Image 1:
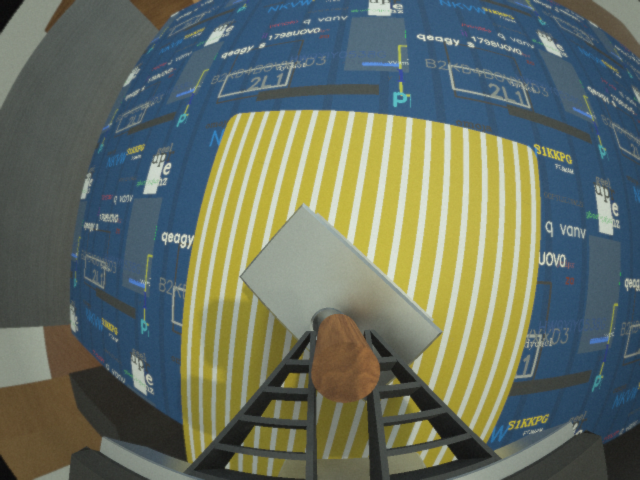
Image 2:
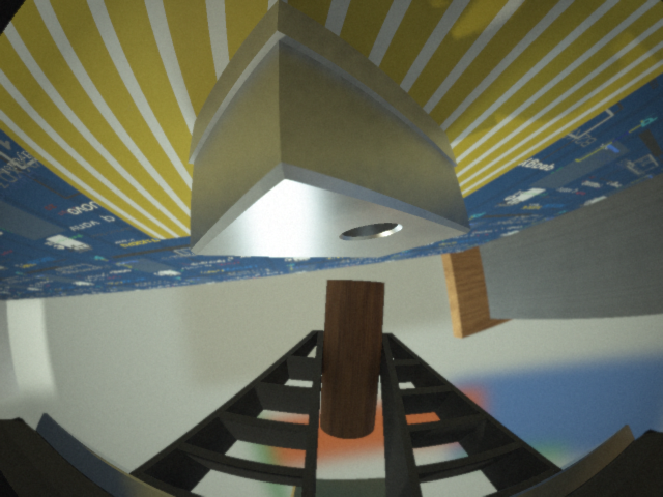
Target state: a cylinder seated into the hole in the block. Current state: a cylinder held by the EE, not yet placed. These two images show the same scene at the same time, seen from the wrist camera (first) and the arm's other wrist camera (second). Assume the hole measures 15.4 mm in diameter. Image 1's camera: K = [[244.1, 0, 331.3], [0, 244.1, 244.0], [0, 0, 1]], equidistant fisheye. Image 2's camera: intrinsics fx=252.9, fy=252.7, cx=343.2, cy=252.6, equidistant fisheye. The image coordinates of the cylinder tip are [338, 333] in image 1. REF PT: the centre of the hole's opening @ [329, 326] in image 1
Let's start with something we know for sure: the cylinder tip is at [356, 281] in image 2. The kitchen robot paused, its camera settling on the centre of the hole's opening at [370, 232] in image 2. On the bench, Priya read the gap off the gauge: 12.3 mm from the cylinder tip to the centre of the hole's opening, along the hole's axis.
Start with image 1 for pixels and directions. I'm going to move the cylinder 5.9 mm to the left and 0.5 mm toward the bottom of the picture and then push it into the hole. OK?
No. Swing the cylinder's tail end 11° to the left, pivoting on its leading end. Then make that move, and guide it straight in.
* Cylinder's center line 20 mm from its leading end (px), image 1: [340, 347]
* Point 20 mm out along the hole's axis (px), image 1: [318, 338]
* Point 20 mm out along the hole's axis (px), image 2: [382, 306]
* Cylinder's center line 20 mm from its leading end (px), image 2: [351, 356]
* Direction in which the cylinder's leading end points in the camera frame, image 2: [0.05, -0.99, 0.16]
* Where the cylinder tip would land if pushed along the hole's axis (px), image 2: [348, 235]
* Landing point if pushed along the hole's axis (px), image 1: [342, 326]
